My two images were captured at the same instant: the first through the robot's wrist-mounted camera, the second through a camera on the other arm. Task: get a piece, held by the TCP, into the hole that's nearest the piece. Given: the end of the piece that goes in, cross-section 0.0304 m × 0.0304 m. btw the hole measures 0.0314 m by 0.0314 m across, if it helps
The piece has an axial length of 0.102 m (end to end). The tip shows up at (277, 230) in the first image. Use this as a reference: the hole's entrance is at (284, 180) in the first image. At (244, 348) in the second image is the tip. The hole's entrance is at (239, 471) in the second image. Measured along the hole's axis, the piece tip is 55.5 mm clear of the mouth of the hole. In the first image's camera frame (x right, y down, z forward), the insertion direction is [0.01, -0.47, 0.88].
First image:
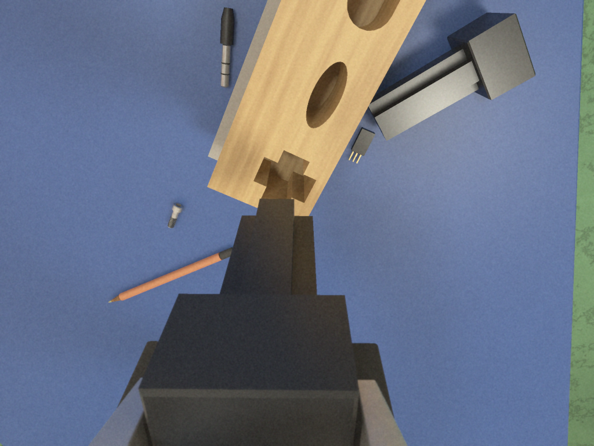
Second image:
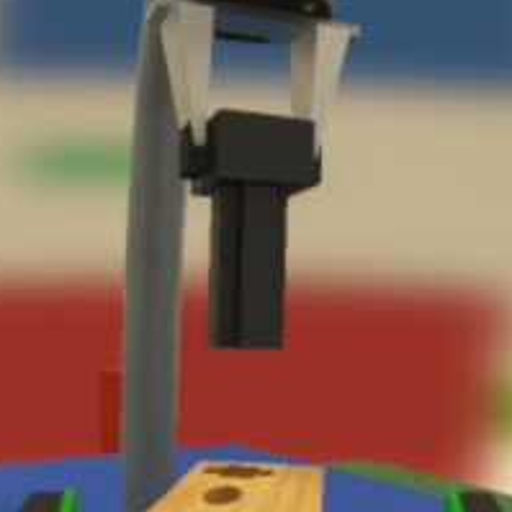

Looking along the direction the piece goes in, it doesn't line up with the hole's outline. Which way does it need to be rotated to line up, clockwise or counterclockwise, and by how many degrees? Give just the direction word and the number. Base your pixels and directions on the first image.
clockwise 25

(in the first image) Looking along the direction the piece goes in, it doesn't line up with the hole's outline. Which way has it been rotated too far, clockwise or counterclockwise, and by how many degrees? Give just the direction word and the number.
counterclockwise 25

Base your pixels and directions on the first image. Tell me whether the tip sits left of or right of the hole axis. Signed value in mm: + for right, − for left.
-1.1

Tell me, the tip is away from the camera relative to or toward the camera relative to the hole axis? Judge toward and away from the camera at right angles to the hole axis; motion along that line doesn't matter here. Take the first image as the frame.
away

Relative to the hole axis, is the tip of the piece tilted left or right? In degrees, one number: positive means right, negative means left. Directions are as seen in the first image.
0
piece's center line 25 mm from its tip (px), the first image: (274, 262)
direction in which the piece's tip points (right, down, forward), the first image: [0.01, -0.47, 0.88]
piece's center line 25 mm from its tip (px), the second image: (246, 292)
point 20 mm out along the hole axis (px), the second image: (240, 427)
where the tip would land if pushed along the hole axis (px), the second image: (241, 470)
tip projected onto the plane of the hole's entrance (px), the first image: (282, 182)

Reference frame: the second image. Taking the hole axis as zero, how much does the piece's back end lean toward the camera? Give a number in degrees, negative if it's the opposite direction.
0
